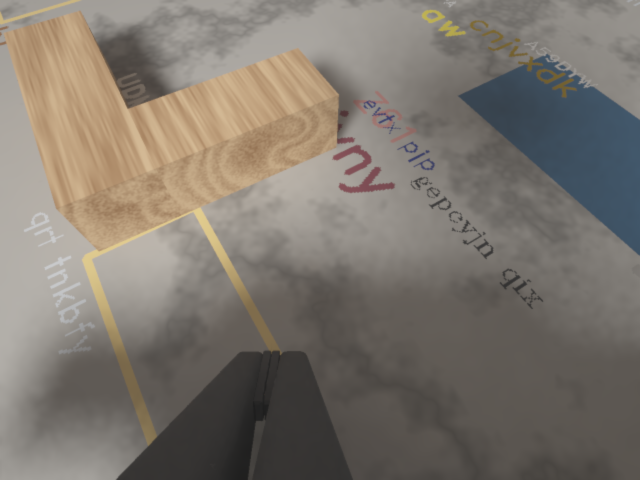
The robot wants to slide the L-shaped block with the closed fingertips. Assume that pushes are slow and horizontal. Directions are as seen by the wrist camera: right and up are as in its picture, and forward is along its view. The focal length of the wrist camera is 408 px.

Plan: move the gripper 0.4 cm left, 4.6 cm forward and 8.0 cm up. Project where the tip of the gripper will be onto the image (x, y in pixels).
(277, 64)

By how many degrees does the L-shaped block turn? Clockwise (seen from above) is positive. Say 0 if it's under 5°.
-37
